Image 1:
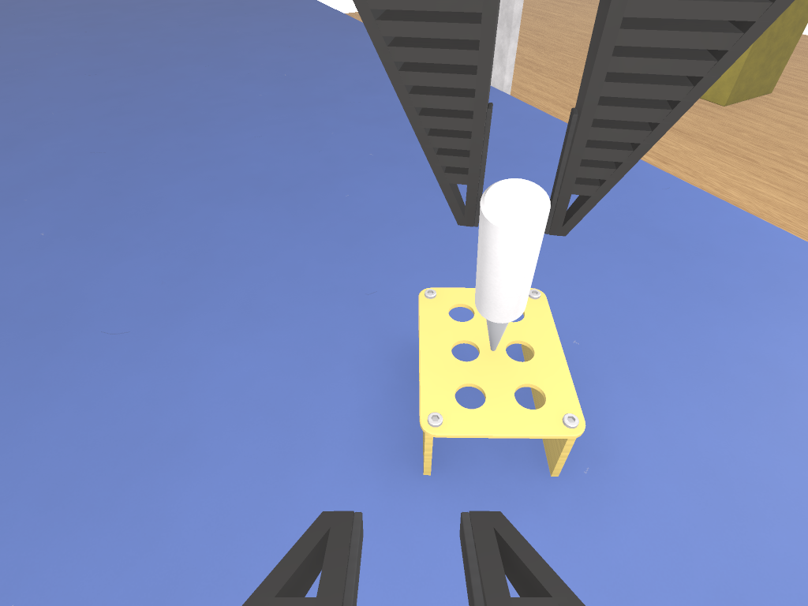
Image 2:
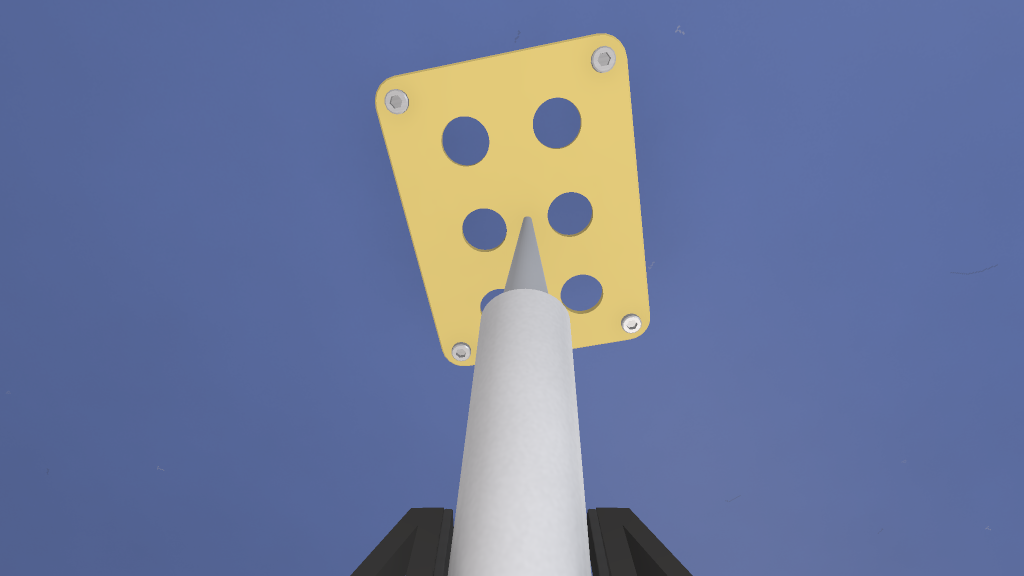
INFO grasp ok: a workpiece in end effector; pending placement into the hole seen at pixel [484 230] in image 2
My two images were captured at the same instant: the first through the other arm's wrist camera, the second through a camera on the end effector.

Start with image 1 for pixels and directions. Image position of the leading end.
(493, 348)

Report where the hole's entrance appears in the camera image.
(465, 350)

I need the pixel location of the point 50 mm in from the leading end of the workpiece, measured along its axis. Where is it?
(503, 281)

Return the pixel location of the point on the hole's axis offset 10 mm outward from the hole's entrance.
(467, 333)

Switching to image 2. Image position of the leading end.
(527, 220)

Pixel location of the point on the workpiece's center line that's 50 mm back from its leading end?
(524, 371)

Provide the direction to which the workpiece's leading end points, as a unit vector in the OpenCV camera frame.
[0.04, -0.63, 0.78]

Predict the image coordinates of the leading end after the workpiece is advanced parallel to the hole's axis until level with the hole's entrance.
(527, 219)

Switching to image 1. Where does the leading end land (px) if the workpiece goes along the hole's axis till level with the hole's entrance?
(493, 349)

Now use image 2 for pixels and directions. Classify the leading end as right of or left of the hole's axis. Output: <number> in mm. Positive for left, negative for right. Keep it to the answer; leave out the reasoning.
-11.0

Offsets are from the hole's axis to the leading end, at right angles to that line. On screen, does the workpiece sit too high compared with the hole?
Yes

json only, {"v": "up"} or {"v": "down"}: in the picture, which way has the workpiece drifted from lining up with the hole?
{"v": "up"}

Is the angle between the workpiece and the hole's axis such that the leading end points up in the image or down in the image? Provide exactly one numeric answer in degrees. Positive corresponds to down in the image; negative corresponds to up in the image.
-17

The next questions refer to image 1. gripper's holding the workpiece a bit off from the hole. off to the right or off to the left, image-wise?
to the right

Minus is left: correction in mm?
-10.9 mm

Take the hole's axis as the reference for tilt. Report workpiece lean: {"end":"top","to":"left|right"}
{"end":"top","to":"left"}

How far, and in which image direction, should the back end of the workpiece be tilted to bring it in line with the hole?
2° to the right
